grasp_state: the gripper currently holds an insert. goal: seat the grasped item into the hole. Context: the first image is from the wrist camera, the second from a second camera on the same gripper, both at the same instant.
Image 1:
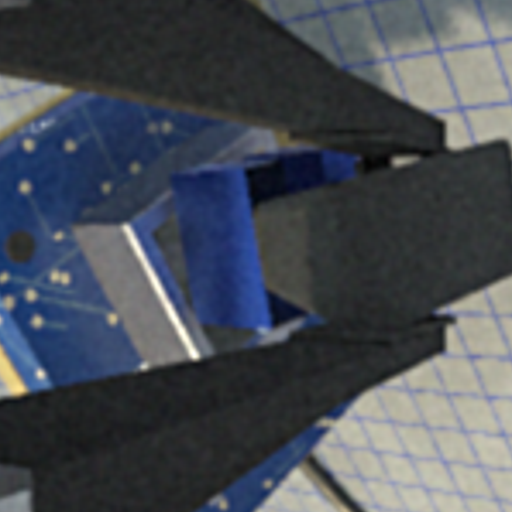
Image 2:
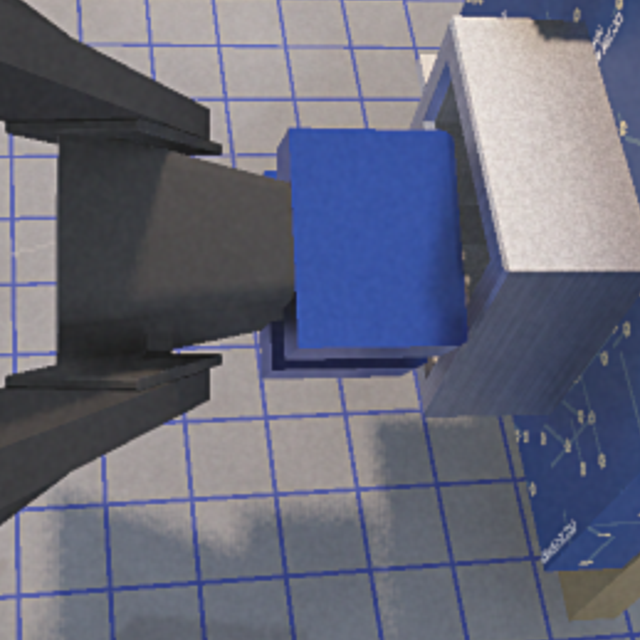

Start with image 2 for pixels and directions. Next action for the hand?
Roll the insert 19 degrees counterclockwise, as seen from its tail end. Shift the insert 4.3 mm up in the image and 3.0 mm away from the camera. Then push it straight in.
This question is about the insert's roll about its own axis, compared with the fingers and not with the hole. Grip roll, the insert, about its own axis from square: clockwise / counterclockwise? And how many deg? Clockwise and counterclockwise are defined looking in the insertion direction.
13 degrees counterclockwise
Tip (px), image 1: (235, 232)
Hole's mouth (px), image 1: (243, 258)
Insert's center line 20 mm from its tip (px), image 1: (323, 231)
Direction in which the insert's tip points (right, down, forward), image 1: [-0.83, 0.00, 0.56]
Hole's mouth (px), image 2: (436, 223)
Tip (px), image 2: (431, 260)
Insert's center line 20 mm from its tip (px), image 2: (259, 260)
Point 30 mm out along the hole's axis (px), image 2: (181, 222)
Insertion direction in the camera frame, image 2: [0.98, 0.00, 0.19]
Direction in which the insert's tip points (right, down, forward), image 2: [0.98, 0.00, 0.19]
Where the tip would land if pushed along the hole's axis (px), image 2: (443, 260)
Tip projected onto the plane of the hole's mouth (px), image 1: (229, 232)
